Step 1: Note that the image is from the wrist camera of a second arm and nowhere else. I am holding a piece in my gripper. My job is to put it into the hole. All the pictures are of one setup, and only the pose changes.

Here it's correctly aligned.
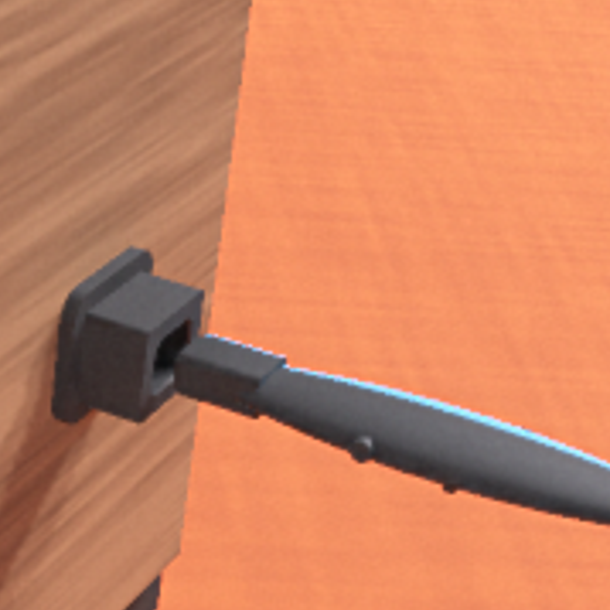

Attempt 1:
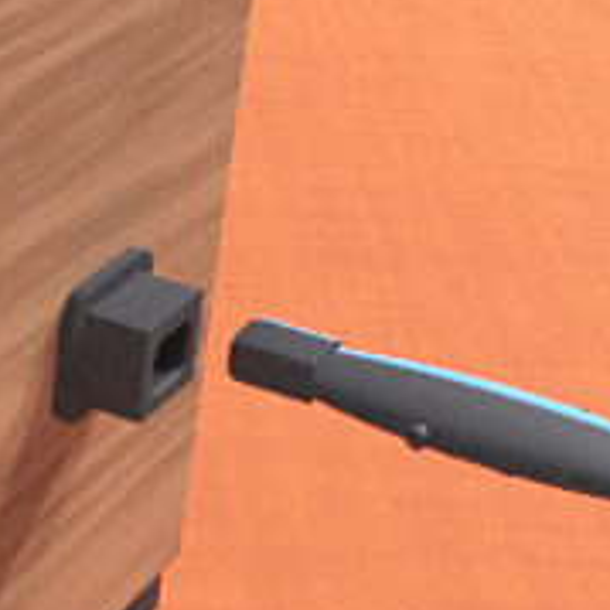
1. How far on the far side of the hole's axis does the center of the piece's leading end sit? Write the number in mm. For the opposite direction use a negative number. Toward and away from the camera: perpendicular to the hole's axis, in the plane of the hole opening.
+2
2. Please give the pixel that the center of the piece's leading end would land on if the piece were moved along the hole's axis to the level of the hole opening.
[188, 330]
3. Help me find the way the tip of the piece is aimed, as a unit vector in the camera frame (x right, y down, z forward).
[-0.87, -0.31, 0.39]

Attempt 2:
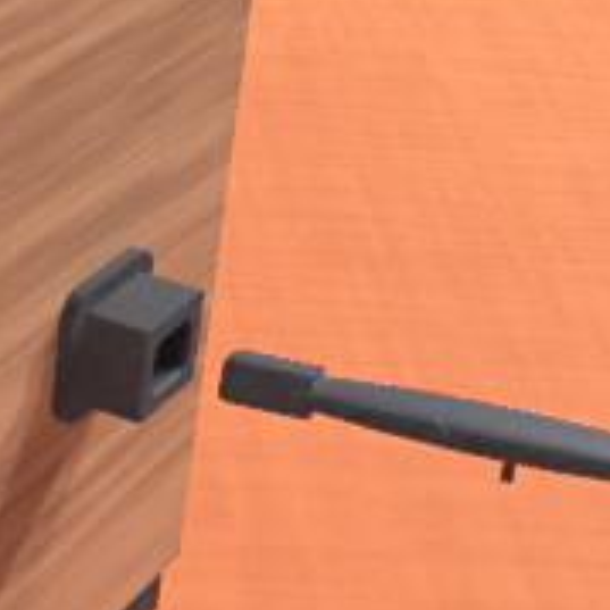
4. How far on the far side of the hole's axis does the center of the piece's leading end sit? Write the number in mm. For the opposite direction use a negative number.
0
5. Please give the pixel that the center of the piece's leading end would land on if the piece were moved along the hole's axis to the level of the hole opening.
[172, 356]
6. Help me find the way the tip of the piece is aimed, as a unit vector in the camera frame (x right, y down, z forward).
[-0.95, -0.22, 0.23]

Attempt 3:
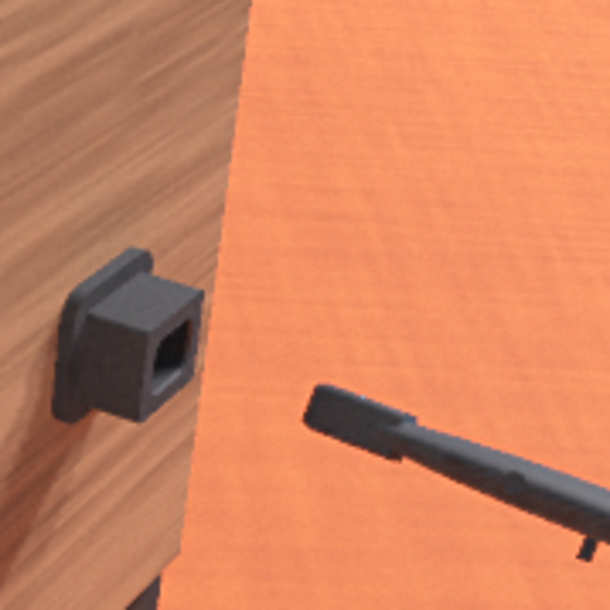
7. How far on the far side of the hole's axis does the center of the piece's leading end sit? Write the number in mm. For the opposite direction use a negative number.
-3
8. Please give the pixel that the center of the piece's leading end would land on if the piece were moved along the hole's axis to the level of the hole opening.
[158, 354]
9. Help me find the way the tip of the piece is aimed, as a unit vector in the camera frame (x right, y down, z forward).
[-0.87, -0.37, 0.33]

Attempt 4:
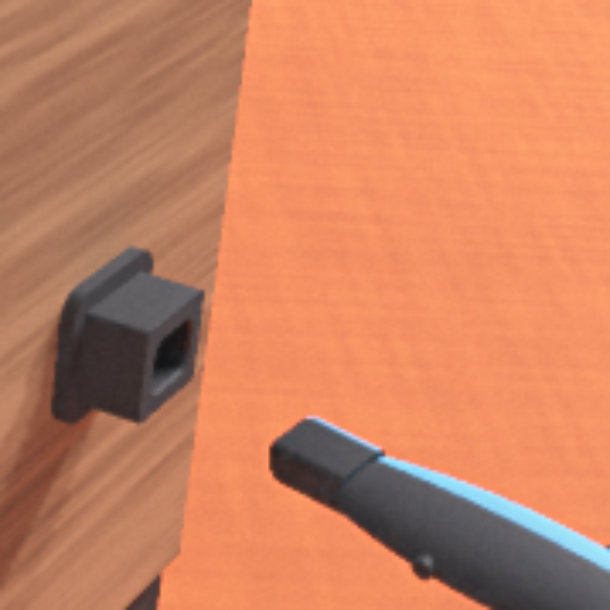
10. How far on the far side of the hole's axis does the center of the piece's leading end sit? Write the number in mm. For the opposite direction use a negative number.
+3
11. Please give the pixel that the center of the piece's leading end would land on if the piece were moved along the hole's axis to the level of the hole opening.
[166, 404]
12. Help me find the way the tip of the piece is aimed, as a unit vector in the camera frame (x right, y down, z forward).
[-0.70, -0.41, 0.58]

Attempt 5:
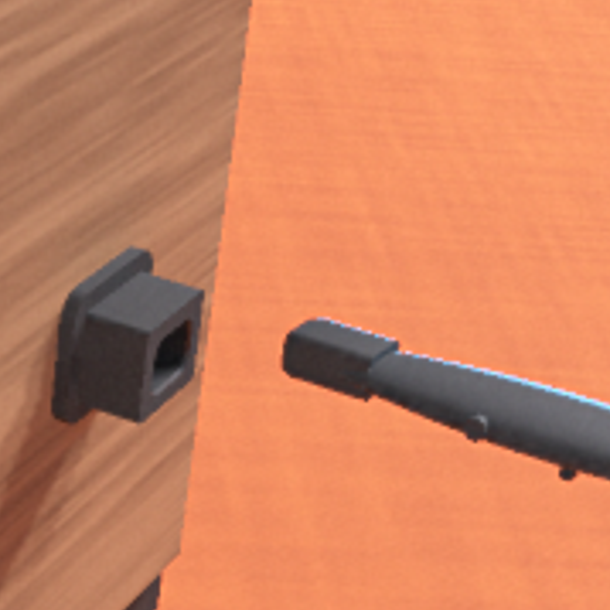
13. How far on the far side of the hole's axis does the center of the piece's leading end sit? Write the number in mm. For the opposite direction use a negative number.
-2
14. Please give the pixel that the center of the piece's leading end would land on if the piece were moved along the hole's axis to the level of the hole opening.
[179, 307]
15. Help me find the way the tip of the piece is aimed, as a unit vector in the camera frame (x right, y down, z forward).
[-0.84, -0.31, 0.44]

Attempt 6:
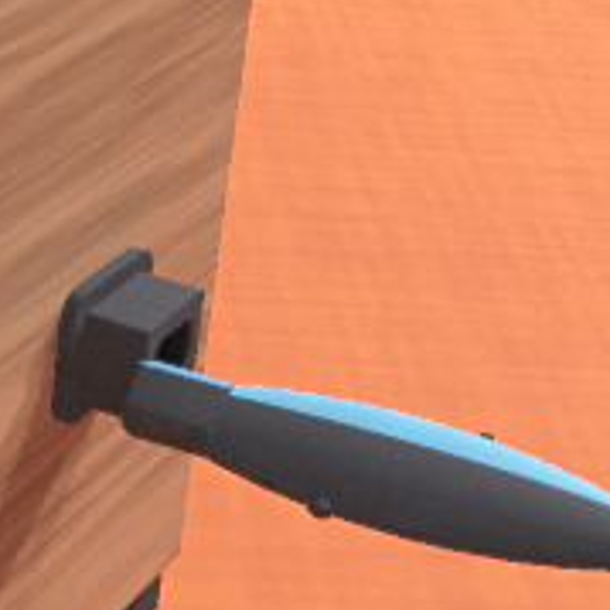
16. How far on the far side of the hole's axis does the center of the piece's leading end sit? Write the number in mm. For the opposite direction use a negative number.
-8
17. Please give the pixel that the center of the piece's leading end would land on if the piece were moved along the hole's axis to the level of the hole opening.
[128, 394]
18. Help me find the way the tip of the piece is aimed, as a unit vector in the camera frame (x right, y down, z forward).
[-0.91, -0.29, 0.30]

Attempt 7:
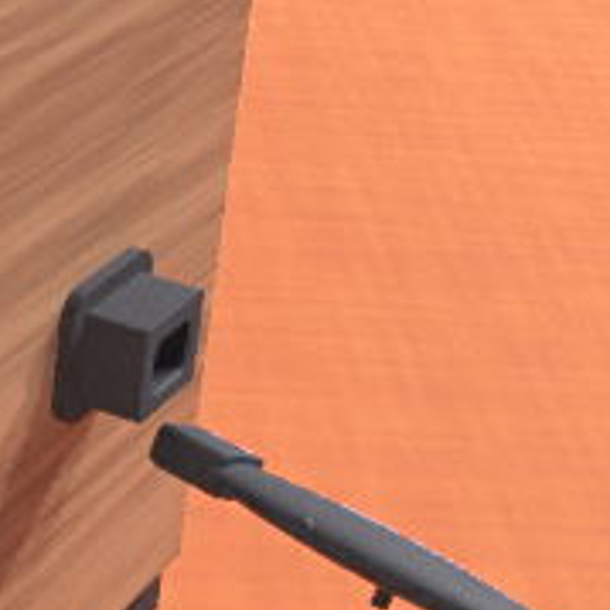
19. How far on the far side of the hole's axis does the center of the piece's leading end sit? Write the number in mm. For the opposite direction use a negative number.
+4
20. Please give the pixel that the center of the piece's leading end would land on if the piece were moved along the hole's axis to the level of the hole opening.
[161, 438]
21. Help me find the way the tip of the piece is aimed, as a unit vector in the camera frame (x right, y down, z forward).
[-0.71, -0.42, 0.57]
